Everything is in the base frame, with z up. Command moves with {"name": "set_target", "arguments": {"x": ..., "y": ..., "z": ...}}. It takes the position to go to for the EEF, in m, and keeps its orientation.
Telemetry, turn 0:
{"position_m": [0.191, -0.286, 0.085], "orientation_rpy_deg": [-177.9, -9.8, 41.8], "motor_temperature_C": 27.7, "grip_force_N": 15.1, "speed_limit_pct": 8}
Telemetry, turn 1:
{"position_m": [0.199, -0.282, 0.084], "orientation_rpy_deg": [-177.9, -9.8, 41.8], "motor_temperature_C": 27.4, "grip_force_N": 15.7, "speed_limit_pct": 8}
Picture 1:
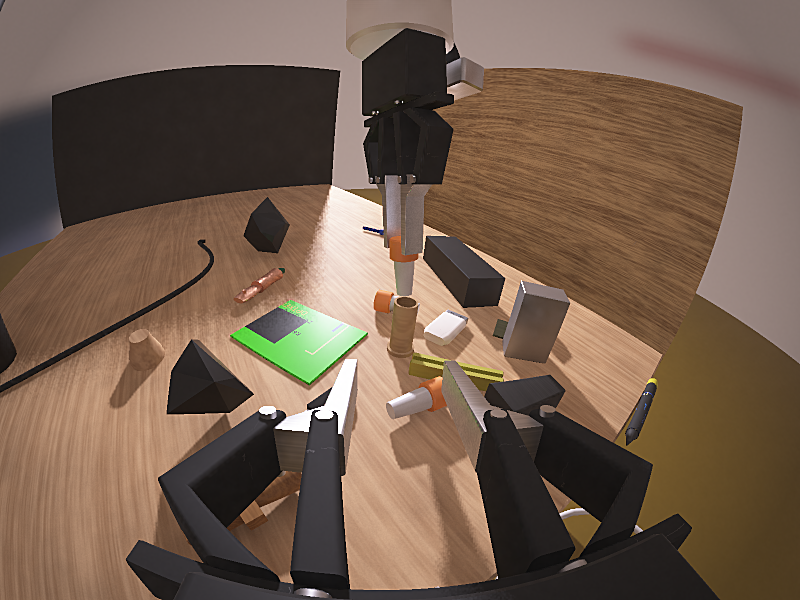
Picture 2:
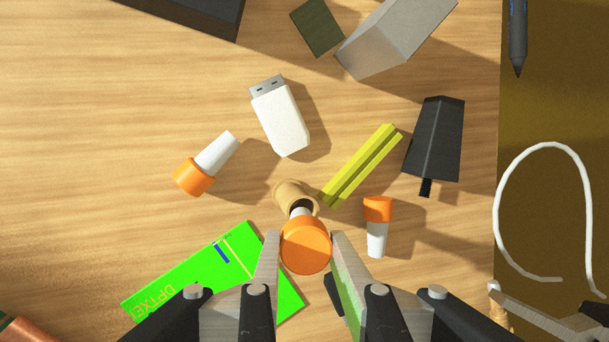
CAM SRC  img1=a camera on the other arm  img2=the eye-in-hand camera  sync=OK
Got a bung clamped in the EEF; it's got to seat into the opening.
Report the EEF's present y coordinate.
-0.282
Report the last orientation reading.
[-177.9, -9.8, 41.8]
